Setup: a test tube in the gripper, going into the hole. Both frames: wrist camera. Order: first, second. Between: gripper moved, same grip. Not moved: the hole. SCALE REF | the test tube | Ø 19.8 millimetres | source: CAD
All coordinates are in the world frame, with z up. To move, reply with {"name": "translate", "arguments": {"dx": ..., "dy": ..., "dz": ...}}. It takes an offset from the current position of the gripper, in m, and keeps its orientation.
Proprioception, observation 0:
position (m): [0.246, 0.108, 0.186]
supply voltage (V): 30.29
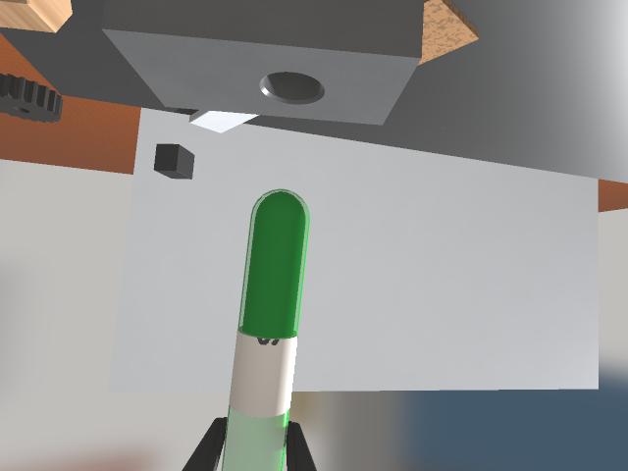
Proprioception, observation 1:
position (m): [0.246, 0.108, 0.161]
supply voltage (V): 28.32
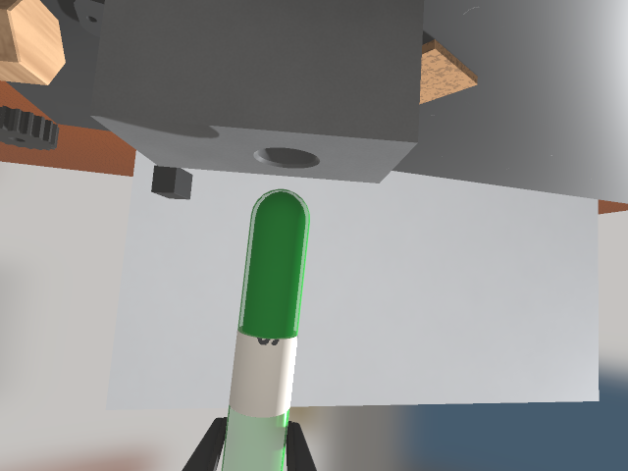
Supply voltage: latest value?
28.32 V
